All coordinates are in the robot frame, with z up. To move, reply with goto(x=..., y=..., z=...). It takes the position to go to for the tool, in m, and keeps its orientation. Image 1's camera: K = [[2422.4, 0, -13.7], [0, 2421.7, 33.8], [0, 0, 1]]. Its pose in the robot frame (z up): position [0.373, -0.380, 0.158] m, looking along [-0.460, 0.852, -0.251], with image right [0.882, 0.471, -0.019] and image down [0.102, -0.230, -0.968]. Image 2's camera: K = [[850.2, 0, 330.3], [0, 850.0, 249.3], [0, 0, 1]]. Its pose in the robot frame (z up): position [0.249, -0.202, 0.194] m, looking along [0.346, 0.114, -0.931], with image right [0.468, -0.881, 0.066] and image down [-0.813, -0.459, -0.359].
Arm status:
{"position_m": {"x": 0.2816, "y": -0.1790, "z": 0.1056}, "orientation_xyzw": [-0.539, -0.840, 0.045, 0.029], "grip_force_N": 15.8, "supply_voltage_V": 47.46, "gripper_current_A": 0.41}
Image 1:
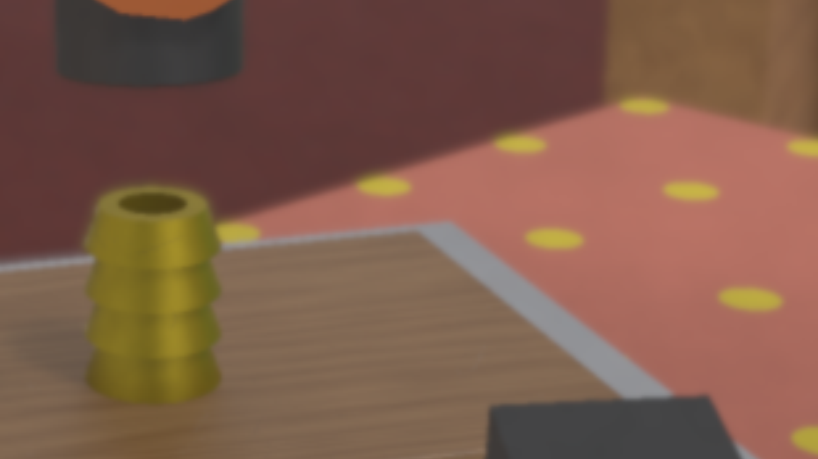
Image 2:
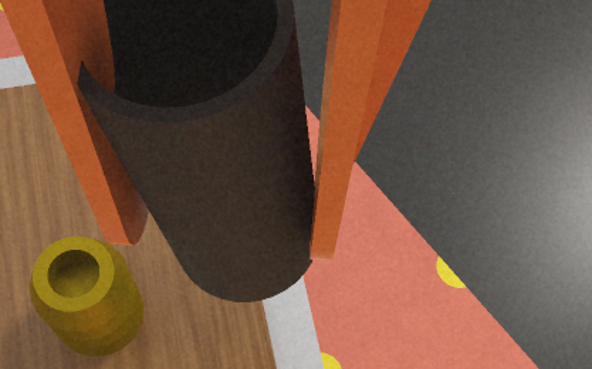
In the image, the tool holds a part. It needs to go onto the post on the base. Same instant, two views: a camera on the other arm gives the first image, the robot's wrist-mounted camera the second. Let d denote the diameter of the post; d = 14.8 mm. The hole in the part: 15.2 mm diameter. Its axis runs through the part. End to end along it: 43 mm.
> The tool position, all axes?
{"x": 0.2816, "y": -0.1790, "z": 0.1056}

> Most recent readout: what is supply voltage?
47.46 V

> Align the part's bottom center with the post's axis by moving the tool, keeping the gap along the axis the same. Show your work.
Now at {"x": 0.2816, "y": -0.1790, "z": 0.1056}
Move by {"x": -0.0103, "y": 0.0235, "z": 0.0000}
x: 0.2816 - 0.0103 = 0.2713
y: -0.1790 + 0.0235 = -0.1555
z: 0.1056 + 0.0000 = 0.1056
Answer: goto(x=0.2713, y=-0.1555, z=0.1056)
